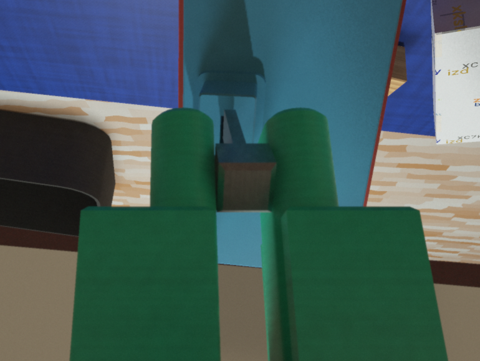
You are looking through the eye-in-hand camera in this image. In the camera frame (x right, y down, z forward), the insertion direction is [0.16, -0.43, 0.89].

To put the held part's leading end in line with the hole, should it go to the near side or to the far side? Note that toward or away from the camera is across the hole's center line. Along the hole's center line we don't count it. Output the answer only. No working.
far side
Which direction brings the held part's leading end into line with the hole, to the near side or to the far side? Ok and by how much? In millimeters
2.3 mm to the far side
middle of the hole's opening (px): [226, 130]
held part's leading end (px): [229, 124]
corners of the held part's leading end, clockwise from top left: [224, 109], [235, 109], [233, 138], [222, 138]
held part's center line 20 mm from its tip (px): [238, 161]
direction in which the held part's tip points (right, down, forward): [0.00, -0.44, 0.90]
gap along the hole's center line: 1.3 mm
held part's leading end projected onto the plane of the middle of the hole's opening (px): [229, 122]
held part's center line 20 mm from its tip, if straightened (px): [222, 160]
